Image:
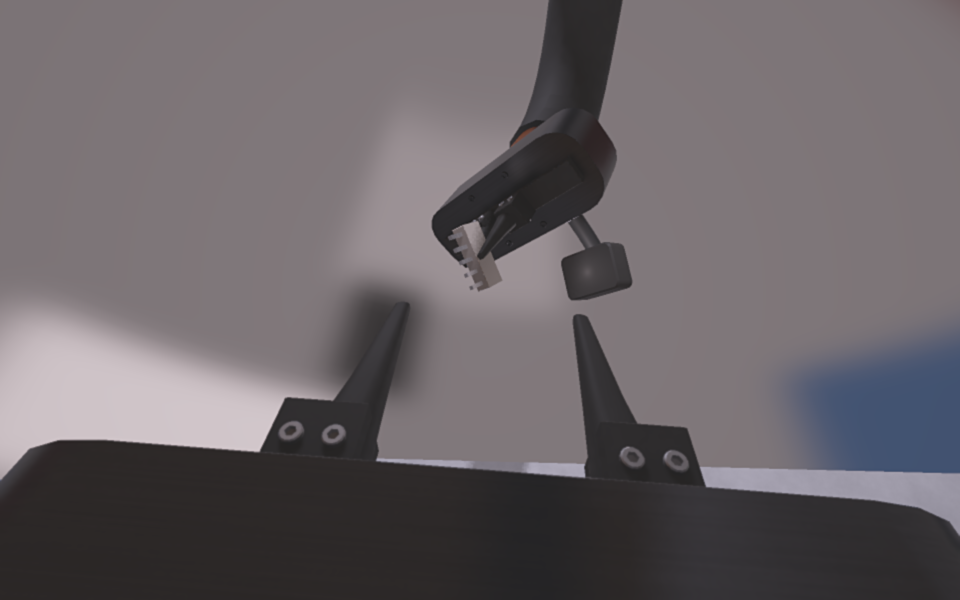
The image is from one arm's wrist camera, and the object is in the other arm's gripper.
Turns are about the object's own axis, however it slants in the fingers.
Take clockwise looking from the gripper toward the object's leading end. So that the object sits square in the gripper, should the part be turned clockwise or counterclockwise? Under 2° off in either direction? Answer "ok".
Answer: Clockwise
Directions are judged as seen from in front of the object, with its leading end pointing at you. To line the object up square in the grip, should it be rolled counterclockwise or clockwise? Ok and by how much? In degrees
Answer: 5° counterclockwise
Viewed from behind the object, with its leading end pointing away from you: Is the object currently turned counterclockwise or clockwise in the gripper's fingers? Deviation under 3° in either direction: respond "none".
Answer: Counterclockwise
